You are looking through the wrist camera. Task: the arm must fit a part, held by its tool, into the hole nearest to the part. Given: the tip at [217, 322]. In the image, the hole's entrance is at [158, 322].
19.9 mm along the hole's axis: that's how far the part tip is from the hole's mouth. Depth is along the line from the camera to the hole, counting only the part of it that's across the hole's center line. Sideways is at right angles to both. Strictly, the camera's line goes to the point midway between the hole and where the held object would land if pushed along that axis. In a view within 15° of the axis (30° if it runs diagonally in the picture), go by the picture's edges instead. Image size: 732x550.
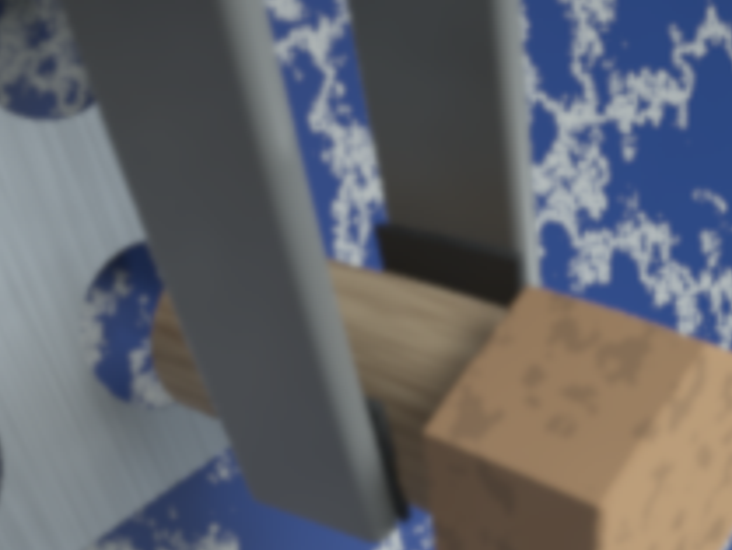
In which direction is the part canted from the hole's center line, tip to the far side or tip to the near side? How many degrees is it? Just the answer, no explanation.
6° to the near side

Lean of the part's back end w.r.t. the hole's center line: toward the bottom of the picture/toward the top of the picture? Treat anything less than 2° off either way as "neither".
Down
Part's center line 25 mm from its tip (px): [338, 363]
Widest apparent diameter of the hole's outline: 171 px
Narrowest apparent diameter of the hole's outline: 149 px
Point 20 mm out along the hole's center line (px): [226, 312]
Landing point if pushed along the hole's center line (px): [150, 331]
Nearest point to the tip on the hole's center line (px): [226, 312]
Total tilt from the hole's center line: 18°
